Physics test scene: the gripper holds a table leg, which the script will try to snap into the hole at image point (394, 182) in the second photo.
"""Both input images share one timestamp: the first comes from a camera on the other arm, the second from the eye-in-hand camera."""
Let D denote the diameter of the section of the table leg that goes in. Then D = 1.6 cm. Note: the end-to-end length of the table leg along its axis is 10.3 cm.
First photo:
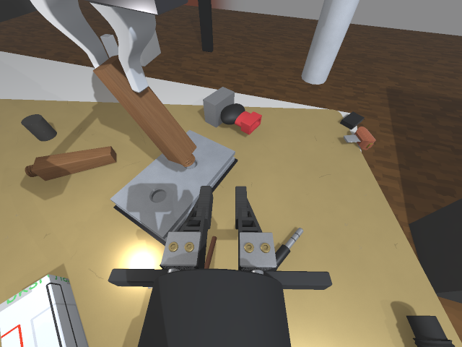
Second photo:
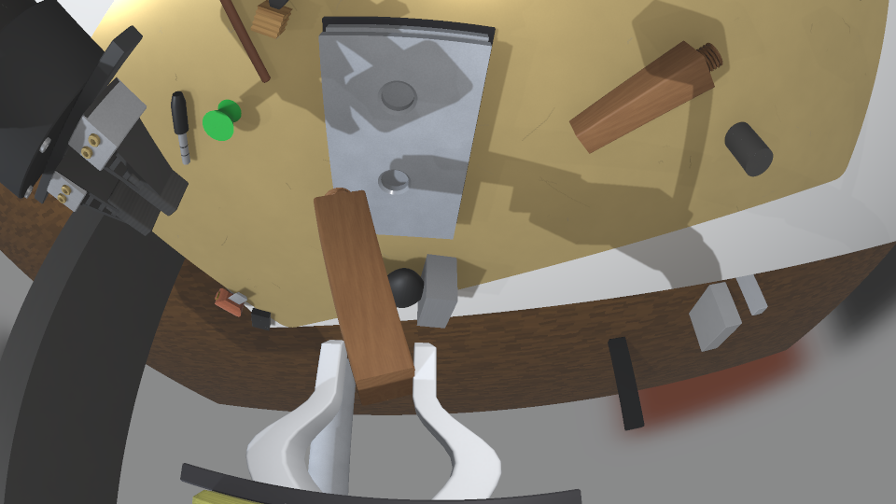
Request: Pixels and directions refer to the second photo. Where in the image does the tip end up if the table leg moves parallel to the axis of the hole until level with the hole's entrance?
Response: [352, 150]
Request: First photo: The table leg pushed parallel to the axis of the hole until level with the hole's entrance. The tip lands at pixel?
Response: [194, 183]
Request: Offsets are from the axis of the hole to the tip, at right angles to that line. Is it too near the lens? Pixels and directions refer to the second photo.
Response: Yes
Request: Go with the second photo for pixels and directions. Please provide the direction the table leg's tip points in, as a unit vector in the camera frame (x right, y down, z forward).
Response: [-0.35, -0.64, 0.68]
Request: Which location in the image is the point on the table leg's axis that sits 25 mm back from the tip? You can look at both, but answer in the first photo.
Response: [175, 144]
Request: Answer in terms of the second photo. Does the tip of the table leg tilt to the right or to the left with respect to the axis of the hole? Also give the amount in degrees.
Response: left, 16°
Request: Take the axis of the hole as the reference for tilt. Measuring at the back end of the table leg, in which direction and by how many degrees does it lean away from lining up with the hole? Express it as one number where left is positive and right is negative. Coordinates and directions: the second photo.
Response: -16°
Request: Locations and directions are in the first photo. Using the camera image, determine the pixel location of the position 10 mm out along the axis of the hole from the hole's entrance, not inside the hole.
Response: [189, 157]
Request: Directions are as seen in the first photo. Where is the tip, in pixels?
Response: [188, 161]
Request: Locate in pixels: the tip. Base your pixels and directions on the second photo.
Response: [338, 200]
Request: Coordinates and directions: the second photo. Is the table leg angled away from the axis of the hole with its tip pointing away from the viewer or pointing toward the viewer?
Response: away
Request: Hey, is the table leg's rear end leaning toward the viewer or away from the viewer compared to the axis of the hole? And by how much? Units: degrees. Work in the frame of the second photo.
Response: toward, 14°
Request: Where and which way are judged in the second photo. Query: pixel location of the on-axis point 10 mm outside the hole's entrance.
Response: [393, 193]
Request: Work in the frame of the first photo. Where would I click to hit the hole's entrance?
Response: [190, 162]
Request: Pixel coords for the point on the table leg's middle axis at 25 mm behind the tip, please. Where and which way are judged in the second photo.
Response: [345, 230]
